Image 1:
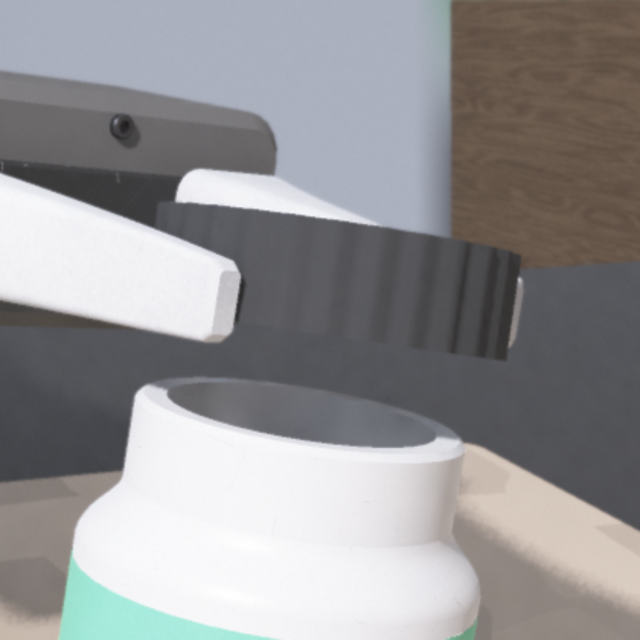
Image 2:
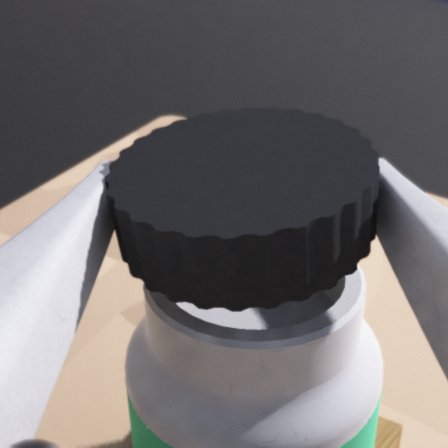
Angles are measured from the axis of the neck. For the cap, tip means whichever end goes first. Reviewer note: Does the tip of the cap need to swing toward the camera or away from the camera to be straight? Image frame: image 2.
The tip needs to swing 6° toward the camera.
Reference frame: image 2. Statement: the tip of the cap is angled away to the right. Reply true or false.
true
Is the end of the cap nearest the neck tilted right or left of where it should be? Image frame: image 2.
right
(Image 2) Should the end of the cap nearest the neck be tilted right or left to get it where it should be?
left
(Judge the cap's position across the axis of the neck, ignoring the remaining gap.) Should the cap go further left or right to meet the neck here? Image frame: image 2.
right
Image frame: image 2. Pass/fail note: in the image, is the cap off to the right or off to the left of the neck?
Off to the left
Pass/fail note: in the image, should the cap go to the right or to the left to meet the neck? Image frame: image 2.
To the right
